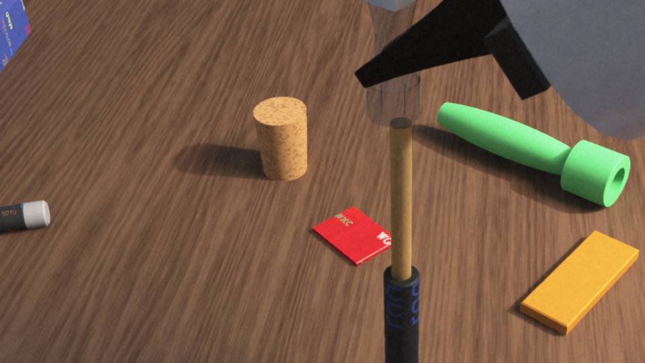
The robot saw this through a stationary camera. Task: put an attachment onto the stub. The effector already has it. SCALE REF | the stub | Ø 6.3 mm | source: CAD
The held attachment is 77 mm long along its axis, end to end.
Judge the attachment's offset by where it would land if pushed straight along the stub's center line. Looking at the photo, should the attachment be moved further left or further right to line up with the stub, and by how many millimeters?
Further right, 2 mm
